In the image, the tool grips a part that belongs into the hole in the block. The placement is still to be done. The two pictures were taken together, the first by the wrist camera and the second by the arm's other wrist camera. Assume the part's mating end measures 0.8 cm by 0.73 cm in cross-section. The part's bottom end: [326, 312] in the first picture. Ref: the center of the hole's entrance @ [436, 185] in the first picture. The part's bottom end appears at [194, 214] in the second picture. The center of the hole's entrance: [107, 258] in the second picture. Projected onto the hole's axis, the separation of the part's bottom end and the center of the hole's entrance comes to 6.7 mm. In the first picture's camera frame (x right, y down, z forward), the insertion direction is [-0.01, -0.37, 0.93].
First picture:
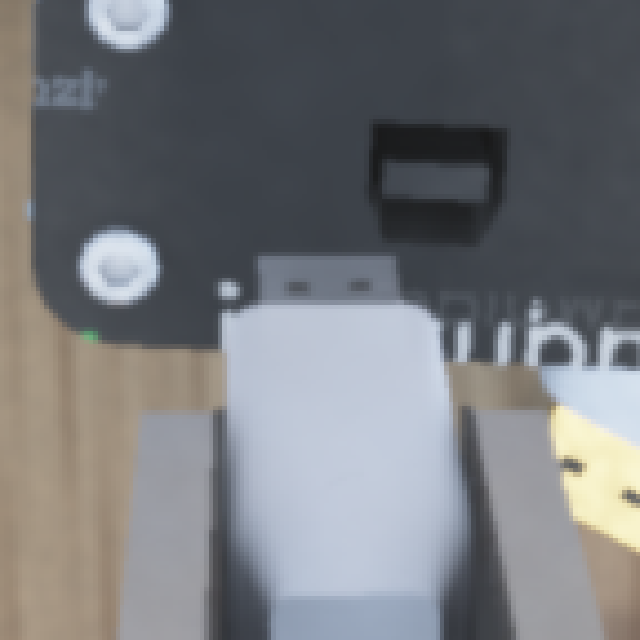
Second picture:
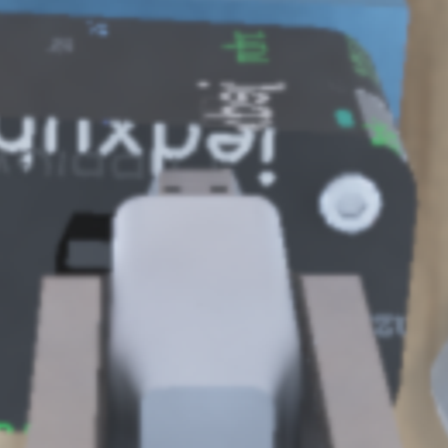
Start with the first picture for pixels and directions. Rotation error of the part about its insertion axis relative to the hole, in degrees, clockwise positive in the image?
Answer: -3

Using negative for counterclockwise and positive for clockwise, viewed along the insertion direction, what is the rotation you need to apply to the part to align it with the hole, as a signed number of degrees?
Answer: +3°

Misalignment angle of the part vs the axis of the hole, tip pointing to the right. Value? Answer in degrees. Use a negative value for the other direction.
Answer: 0

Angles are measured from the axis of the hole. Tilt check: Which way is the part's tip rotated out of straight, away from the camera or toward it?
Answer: The tip is rotated 2° toward the camera.

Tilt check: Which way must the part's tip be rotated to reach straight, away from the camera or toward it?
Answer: The tip must be rotated 2° away from the camera.

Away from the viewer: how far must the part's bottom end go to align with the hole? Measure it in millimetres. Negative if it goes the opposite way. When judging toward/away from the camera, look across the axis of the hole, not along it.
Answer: -5

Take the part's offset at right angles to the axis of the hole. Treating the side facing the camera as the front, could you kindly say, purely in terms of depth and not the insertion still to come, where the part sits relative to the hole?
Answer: Behind it

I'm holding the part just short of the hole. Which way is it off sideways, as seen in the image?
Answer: Left.
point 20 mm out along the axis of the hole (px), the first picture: [455, 285]
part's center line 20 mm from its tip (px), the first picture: [336, 440]
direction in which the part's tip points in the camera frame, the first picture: [-0.02, -0.40, 0.92]
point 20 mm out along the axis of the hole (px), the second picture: [104, 351]
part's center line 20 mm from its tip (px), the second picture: [199, 297]
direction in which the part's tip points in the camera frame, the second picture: [0.00, -0.33, 0.94]
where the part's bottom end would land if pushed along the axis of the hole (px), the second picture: [192, 187]
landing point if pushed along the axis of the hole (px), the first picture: [324, 278]
